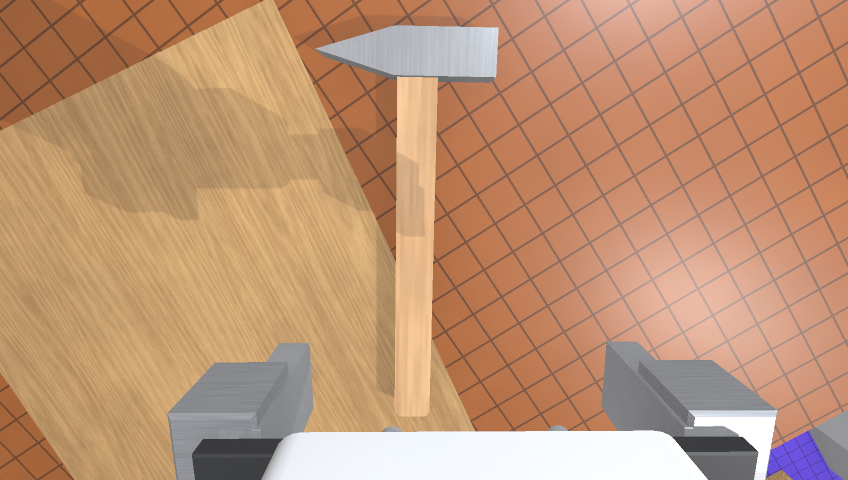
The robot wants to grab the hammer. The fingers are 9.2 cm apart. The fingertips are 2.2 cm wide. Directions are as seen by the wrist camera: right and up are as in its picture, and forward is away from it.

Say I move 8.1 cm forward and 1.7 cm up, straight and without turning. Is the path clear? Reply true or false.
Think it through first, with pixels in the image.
Path of the gripper's tip: [457, 374] to [445, 291]
Height above the table: 10.9 cm to 2.7 cm
Nothing is in the way.
Answer: true
